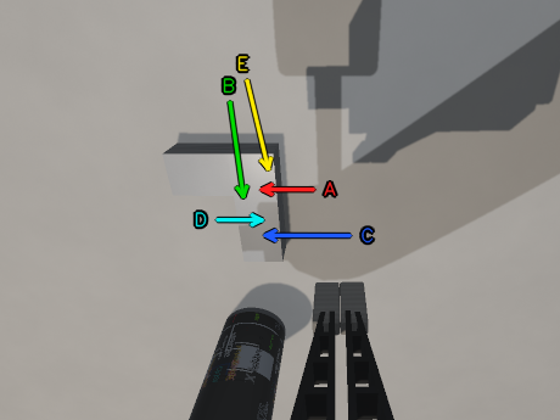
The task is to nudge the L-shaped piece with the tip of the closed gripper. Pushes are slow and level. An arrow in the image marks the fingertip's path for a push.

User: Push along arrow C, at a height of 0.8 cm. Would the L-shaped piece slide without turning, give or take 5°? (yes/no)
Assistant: no
